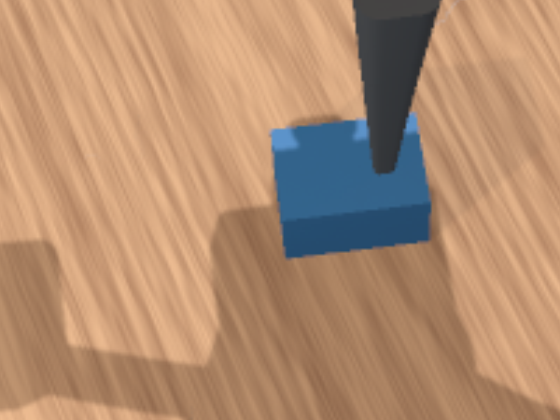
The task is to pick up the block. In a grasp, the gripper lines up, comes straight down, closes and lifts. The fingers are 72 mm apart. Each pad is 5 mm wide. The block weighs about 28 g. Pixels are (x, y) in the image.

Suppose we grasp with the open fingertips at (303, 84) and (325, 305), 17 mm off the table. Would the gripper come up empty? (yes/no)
no
